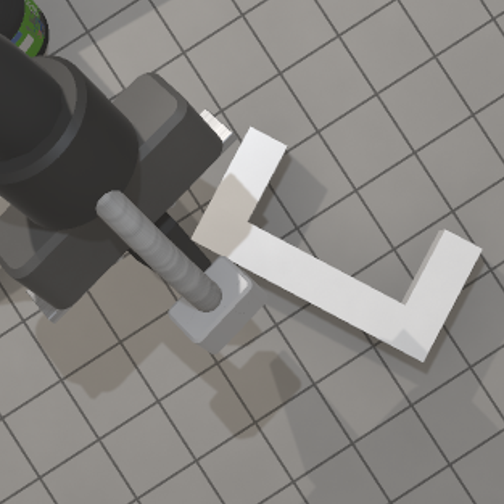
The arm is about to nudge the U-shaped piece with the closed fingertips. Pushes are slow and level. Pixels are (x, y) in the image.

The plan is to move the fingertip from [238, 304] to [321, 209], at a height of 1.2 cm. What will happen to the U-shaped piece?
It slides, and turns clockwise by about 35° (seen from above).
